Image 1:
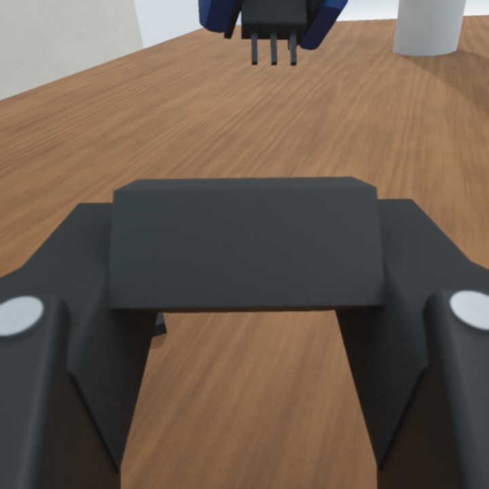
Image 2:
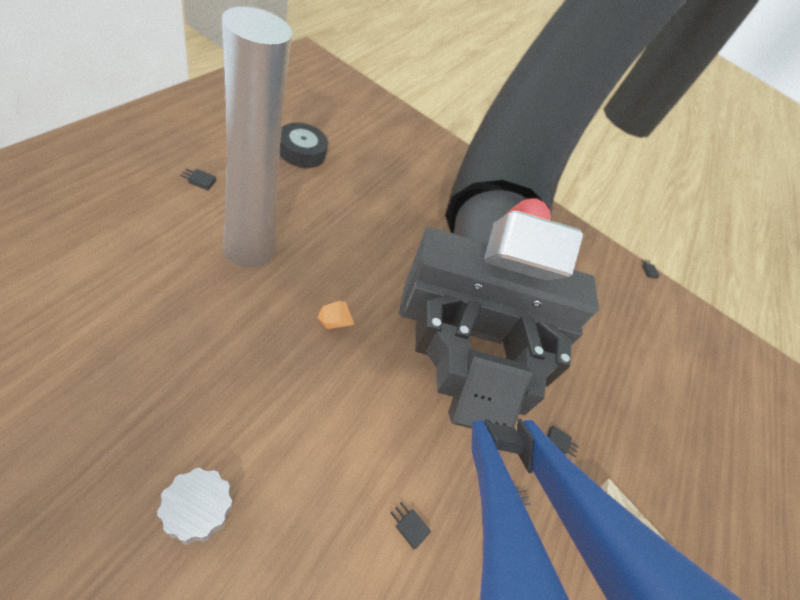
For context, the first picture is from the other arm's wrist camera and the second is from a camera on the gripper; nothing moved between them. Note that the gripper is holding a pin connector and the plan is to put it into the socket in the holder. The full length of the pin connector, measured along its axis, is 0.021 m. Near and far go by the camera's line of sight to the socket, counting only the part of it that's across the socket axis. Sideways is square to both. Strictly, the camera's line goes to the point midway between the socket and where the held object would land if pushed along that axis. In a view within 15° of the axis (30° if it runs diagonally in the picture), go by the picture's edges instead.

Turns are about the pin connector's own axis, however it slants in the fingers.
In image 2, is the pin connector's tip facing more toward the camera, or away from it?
away

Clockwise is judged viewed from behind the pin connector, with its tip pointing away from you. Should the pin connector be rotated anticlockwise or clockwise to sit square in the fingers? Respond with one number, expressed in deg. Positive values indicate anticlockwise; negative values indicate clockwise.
+13

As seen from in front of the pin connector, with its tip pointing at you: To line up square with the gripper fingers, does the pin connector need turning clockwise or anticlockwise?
clockwise

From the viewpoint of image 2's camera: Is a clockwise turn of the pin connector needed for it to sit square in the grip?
no

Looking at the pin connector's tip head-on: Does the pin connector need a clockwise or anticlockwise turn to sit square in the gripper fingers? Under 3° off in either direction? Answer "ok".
clockwise
